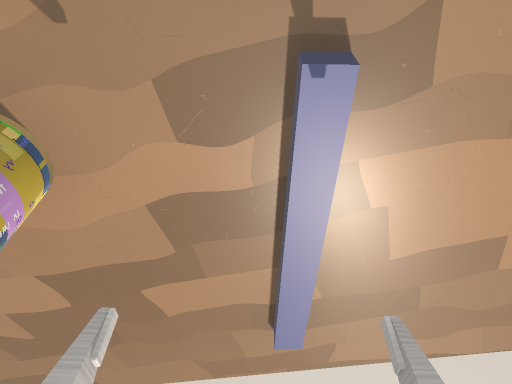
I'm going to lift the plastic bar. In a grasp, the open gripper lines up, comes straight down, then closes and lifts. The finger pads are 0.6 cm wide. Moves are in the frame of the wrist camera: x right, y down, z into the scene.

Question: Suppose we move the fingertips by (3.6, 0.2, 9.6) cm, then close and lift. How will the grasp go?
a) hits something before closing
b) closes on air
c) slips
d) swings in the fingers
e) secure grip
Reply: b

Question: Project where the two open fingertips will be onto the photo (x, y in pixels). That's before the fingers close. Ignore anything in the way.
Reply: (230, 264) and (382, 268)
